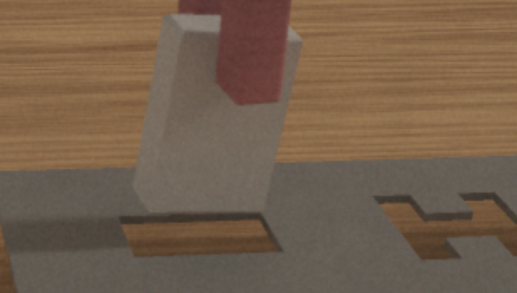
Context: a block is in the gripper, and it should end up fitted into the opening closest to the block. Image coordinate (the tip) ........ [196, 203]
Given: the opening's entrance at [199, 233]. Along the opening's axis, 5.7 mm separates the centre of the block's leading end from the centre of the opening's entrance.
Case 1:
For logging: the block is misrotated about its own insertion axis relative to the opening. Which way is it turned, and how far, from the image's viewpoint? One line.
counterclockwise 6 degrees

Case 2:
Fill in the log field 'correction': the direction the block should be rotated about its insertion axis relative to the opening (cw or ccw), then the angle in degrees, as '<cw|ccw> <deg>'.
cw 6

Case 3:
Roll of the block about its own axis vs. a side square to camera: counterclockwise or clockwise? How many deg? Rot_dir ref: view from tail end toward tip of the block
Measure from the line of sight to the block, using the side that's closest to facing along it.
counterclockwise, 25 degrees

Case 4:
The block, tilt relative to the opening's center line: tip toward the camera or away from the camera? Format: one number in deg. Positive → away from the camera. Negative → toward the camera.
-1

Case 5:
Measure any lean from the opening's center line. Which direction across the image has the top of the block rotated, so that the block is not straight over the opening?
Right

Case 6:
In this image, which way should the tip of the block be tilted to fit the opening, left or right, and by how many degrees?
Right, 5 degrees

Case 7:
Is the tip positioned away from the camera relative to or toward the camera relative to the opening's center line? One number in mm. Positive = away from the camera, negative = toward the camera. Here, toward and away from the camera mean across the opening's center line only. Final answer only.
+1
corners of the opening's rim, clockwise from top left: [117, 216], [260, 211], [284, 251], [134, 257]
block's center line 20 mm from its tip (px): [217, 100]
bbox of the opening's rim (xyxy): [117, 211, 284, 257]
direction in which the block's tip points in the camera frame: [-0.10, 0.86, 0.50]
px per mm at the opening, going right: 5.6
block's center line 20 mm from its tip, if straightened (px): [207, 100]
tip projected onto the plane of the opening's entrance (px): [193, 230]
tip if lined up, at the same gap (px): [202, 206]
